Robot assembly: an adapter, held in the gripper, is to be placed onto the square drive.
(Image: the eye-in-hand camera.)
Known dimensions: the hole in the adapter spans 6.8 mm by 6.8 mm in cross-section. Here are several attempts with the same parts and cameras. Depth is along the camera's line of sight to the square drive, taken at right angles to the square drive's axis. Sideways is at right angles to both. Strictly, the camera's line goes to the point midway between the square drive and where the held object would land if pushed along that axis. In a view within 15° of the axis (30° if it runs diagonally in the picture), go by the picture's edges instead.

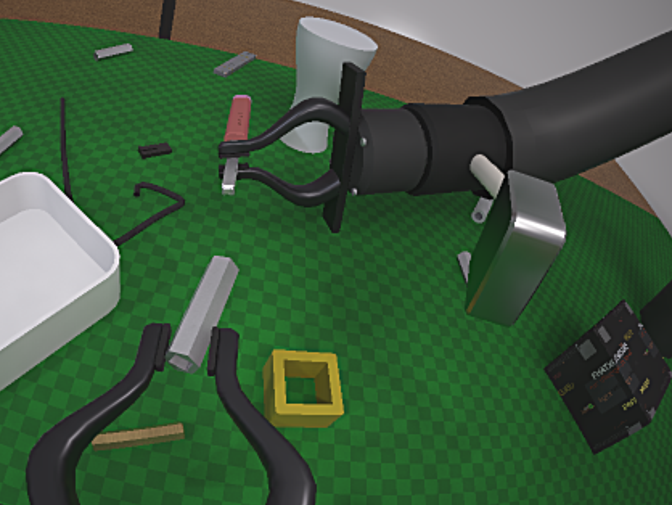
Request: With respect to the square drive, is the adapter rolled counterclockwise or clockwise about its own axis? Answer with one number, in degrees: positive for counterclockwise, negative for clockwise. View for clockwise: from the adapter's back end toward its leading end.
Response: -27
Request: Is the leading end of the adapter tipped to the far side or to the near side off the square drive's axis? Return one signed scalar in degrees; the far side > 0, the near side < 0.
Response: -3
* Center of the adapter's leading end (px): (223, 266)

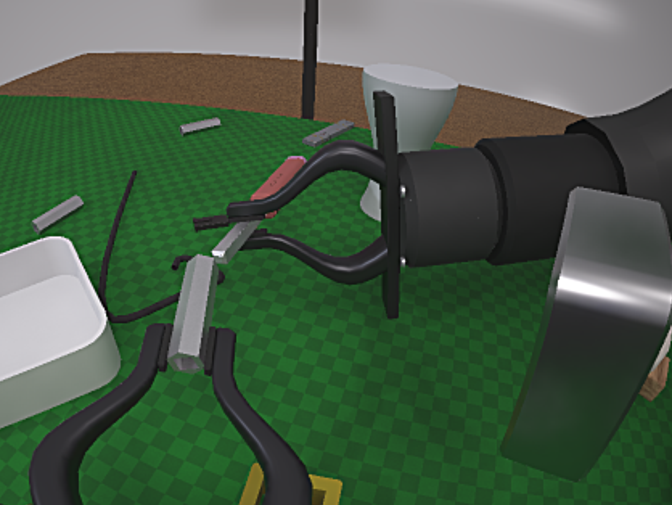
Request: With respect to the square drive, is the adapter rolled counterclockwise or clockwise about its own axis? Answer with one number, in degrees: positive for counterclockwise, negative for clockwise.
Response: 3
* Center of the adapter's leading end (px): (203, 265)

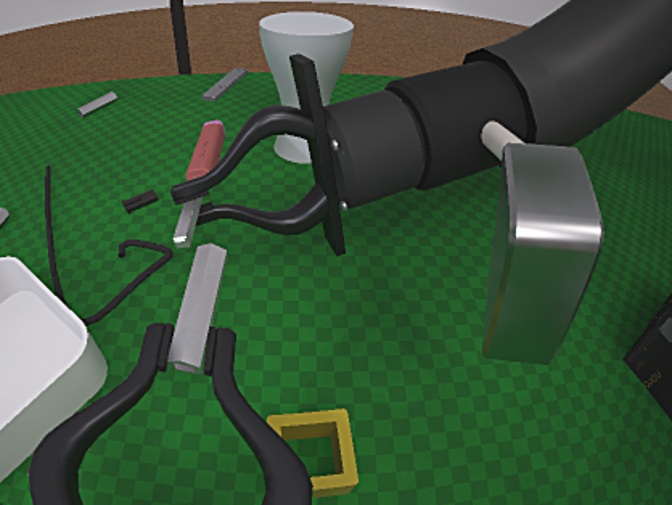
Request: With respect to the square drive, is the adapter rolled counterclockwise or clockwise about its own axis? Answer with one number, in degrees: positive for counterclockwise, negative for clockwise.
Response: -15
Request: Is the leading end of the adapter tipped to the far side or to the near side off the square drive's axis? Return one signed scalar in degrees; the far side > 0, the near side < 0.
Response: -17
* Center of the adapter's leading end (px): (212, 252)

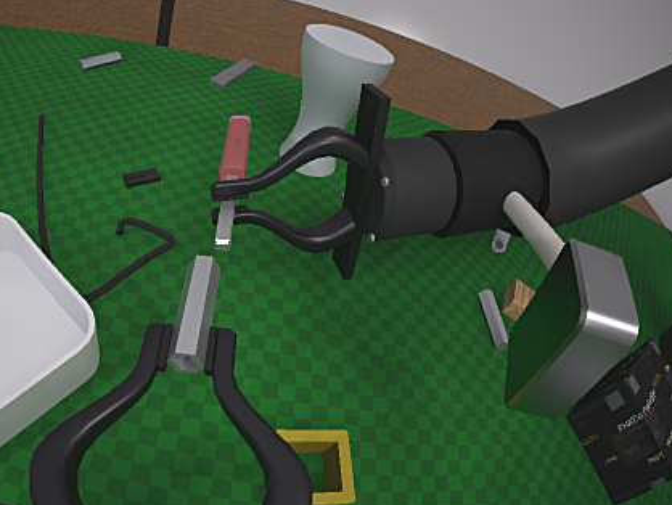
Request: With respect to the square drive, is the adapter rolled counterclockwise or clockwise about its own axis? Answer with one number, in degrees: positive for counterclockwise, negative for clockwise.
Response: 26
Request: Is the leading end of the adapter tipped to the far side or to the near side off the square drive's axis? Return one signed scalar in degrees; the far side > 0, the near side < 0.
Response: 0
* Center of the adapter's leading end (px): (204, 266)

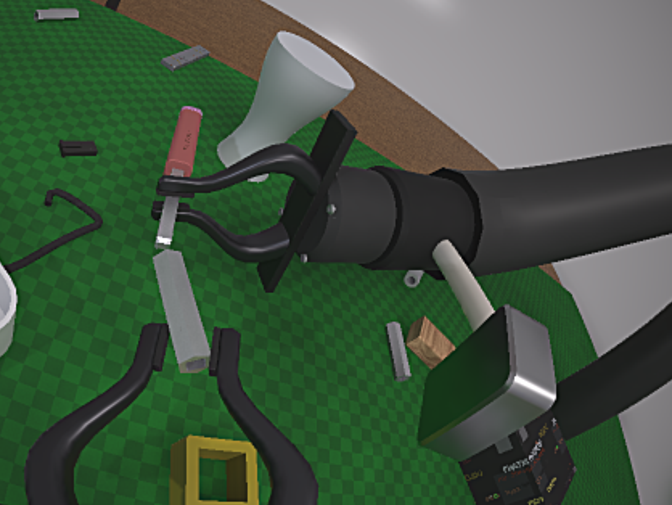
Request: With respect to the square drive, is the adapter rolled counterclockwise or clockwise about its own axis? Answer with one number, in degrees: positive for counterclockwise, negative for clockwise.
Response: 17
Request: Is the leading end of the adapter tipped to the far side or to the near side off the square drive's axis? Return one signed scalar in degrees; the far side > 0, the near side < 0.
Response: -2
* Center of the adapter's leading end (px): (167, 259)

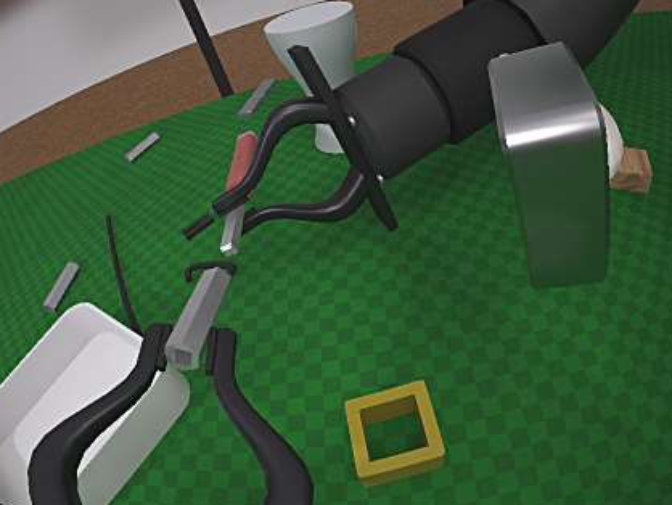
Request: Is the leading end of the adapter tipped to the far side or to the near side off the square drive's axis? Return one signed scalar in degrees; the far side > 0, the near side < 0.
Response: 8
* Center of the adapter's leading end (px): (217, 279)

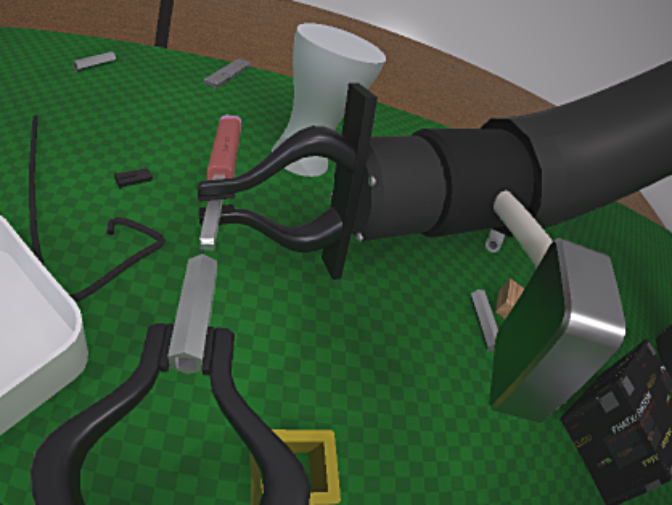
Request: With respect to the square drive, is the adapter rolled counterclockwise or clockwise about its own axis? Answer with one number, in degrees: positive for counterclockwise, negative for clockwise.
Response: 0
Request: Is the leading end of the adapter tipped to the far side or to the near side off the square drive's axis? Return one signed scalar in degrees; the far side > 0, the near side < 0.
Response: 0
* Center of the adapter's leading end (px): (203, 265)
